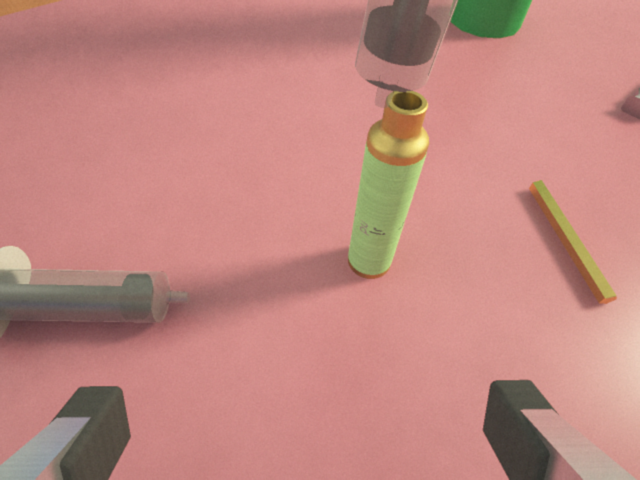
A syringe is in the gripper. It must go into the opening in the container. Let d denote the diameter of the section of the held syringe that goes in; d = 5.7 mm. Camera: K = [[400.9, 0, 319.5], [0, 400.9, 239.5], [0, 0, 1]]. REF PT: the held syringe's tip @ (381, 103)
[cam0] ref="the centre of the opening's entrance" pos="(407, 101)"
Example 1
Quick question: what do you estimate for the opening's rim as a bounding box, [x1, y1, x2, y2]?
[391, 92, 422, 110]

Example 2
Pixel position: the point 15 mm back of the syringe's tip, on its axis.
(395, 57)

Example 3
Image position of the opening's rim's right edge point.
(422, 103)

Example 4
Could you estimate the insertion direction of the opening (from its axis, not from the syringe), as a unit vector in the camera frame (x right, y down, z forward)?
[-0.03, 0.59, 0.80]

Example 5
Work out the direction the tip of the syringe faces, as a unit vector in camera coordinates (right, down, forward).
[-0.12, 0.58, 0.80]

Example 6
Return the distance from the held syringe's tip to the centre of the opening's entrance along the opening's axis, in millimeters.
0.8

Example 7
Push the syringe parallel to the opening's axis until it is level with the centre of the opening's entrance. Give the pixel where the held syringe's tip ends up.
(381, 105)

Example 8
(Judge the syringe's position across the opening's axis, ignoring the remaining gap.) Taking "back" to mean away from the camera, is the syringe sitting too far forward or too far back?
too far forward

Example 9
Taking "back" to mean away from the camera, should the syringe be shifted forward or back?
back

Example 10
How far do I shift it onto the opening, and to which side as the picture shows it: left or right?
7.5 mm to the right

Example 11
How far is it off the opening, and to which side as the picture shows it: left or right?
7.5 mm to the left

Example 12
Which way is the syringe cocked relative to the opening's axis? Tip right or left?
left

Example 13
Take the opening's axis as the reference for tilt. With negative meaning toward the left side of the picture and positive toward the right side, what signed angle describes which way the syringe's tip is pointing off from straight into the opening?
-5°
